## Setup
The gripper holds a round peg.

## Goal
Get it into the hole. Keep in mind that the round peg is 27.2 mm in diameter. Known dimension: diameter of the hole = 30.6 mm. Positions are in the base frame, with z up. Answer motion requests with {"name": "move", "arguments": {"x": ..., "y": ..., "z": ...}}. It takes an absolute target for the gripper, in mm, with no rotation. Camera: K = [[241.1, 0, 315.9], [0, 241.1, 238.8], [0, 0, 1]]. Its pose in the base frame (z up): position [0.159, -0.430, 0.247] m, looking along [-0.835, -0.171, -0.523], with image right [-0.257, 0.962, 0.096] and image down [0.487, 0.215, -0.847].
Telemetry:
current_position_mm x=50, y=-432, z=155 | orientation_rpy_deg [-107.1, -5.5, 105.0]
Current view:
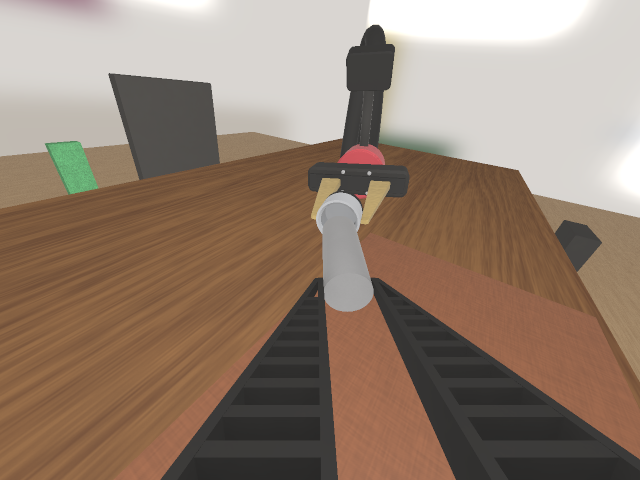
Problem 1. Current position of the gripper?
x=50, y=-432, z=155

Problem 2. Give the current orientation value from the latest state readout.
[-107.1, -5.5, 105.0]

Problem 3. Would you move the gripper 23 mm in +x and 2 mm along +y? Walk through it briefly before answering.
Now at x=50, y=-432, z=155
Move by x=23, y=2, z=0
x: 50 + 23 = 73
y: -432 + 2 = -430
z: 155 + 0 = 155
Final answer: {"name": "move", "arguments": {"x": 73, "y": -430, "z": 155}}
